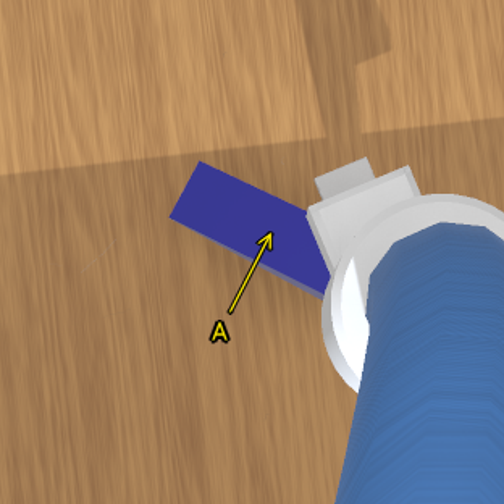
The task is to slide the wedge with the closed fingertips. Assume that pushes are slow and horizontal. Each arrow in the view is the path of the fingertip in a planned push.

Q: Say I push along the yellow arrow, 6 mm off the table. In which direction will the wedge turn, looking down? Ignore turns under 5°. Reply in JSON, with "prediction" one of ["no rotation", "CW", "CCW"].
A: {"prediction": "CW"}
